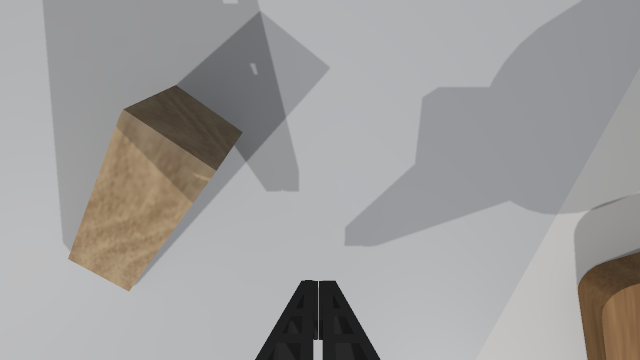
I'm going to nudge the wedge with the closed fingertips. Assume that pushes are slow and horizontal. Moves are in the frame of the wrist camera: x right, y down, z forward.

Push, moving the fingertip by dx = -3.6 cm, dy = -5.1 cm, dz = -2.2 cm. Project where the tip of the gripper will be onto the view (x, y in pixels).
[192, 131]

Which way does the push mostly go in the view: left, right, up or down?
up

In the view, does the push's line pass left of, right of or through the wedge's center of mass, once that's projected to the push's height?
Right of it

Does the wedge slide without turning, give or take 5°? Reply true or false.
false
